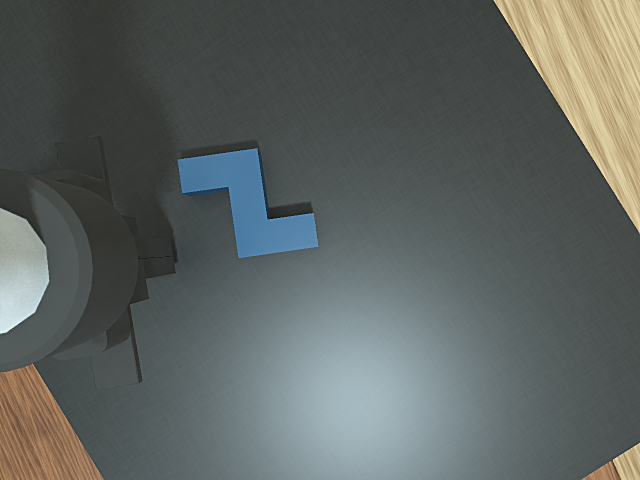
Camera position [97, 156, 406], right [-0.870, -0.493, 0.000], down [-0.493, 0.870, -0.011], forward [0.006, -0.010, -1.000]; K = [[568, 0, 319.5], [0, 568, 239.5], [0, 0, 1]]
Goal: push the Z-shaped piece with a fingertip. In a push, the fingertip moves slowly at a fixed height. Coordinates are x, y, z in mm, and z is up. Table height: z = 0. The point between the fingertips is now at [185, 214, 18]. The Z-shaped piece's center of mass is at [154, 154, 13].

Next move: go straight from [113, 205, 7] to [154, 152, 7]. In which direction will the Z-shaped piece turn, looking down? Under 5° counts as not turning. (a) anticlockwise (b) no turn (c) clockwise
b
